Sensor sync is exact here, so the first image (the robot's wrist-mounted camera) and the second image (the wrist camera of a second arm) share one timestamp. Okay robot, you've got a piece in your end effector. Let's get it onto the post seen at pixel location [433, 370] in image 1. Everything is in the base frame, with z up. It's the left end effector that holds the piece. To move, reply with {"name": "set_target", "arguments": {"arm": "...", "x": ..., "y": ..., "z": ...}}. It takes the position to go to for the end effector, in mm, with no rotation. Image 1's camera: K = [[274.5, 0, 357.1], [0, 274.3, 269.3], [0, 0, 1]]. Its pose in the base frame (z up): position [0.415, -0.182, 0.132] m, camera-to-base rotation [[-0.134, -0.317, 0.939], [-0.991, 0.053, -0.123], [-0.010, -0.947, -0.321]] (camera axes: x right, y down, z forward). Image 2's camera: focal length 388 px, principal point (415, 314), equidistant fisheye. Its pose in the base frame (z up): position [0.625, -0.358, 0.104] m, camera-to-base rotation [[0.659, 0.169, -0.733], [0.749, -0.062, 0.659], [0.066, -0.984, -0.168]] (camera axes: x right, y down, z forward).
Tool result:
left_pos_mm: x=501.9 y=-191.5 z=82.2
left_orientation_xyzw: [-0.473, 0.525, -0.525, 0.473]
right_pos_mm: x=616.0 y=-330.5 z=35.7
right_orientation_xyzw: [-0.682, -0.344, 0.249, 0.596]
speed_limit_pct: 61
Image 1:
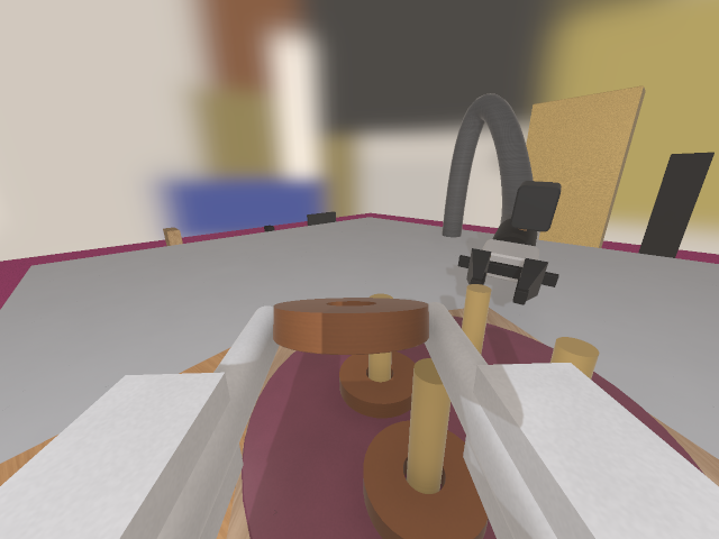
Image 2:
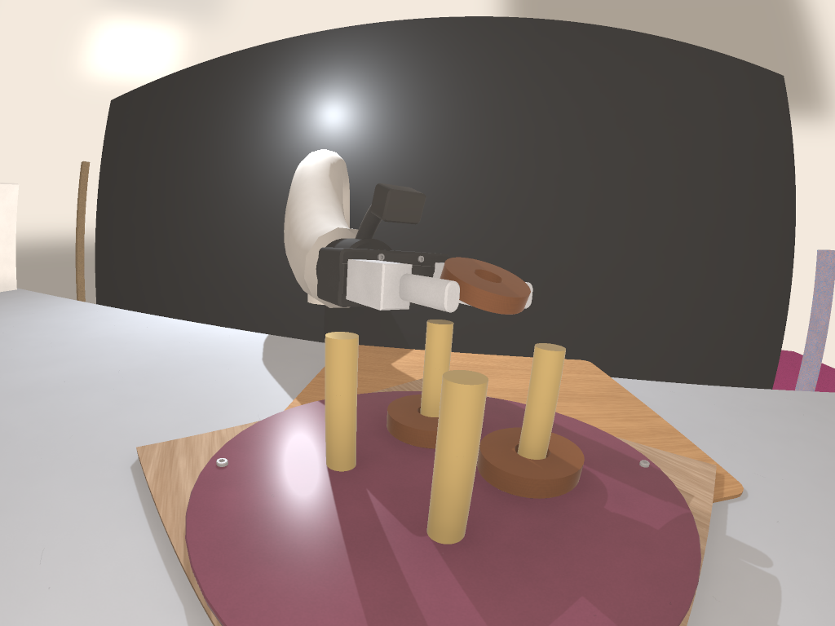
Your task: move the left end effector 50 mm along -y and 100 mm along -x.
{"name": "set_target", "arguments": {"arm": "left", "x": 401.9, "y": -241.5, "z": 82.2}}
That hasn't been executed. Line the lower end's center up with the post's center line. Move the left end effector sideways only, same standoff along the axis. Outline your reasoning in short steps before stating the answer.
Now at x=501.9 y=-191.5 z=82.2
Move by x=-3.4 y=-27.9 z=0.0
x: 501.9 - 3.4 = 498.5
y: -191.5 - 27.9 = -219.4
z: 82.2 + 0.0 = 82.2
Final answer: {"name": "set_target", "arguments": {"arm": "left", "x": 498.5, "y": -219.4, "z": 82.2}}
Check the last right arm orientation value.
[-0.682, -0.344, 0.249, 0.596]
